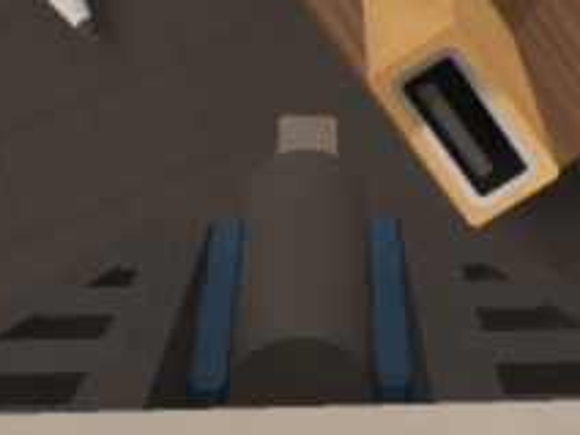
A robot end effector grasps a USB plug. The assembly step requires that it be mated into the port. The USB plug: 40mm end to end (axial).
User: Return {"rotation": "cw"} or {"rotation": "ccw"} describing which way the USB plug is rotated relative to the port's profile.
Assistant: {"rotation": "cw"}
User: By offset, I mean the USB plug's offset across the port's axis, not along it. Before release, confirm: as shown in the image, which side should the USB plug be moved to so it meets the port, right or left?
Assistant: Right
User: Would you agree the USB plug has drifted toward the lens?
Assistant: No
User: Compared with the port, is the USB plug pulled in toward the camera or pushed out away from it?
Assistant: Pushed out
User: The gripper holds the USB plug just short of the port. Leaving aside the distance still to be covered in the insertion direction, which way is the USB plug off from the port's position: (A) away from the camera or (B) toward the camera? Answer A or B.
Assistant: A
